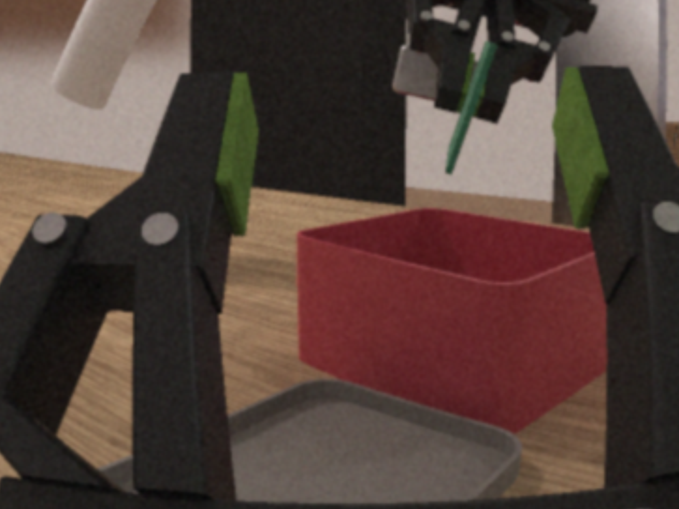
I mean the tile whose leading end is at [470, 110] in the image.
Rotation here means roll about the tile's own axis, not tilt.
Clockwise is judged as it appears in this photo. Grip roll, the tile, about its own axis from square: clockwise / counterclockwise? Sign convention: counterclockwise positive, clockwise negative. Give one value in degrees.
-5

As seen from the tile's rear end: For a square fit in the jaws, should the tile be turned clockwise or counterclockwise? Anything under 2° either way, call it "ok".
clockwise

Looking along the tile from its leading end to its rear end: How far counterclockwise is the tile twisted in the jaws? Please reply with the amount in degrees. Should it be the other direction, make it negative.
-5

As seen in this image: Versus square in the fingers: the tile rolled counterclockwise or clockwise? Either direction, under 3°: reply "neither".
clockwise
